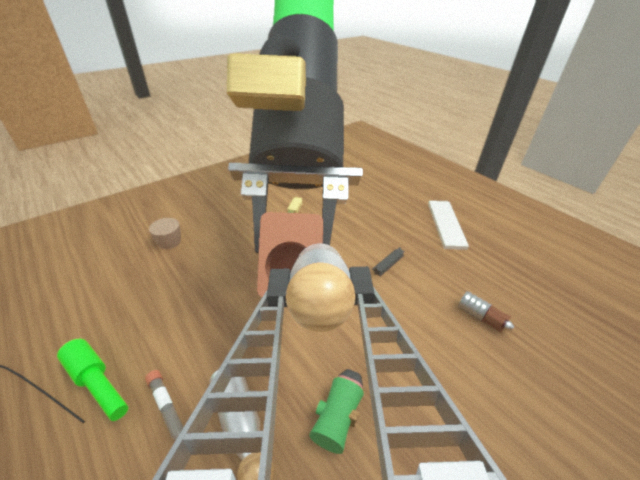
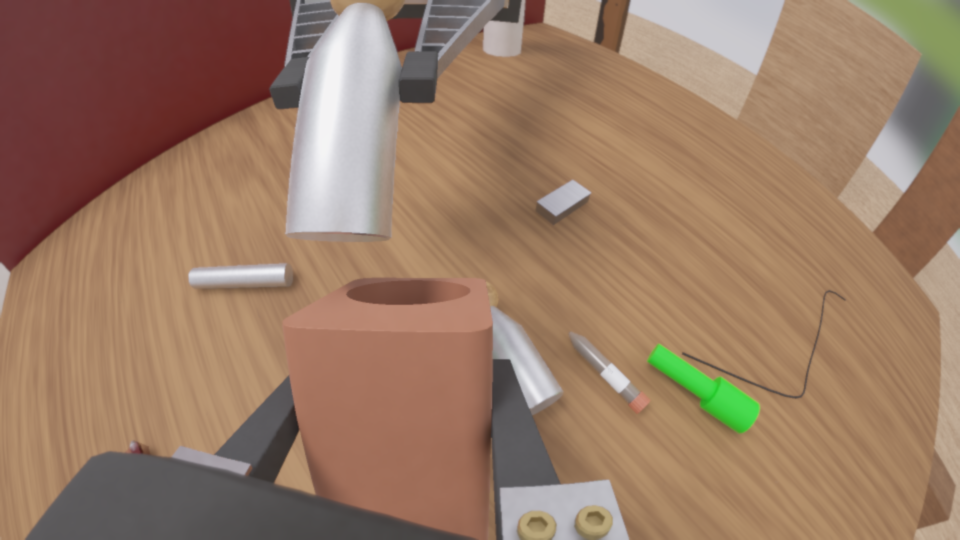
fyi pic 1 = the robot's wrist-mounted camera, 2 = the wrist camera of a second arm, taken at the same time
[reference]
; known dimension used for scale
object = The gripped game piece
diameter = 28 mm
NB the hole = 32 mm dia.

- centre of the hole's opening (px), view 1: (290, 266)
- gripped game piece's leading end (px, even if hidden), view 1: (319, 266)
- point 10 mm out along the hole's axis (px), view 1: (289, 266)
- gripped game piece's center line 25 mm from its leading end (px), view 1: (319, 273)
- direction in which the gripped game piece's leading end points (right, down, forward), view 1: [-0.01, -0.06, 1.00]
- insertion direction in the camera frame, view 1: [-0.03, 0.08, 1.00]
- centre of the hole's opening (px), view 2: (408, 290)
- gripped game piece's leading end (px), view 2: (338, 238)
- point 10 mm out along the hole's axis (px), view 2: (407, 251)
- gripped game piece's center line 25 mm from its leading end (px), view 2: (344, 145)
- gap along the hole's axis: 0.0137 m
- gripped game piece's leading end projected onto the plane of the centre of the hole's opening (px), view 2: (340, 290)
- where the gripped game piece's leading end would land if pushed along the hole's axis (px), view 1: (318, 266)

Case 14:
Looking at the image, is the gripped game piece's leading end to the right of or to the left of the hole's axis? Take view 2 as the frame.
left

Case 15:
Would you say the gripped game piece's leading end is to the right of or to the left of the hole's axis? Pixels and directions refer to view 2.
left

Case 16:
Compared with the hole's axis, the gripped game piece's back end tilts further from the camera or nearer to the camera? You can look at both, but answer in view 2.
further

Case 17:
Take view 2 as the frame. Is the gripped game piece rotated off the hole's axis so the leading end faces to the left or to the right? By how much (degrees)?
3° left
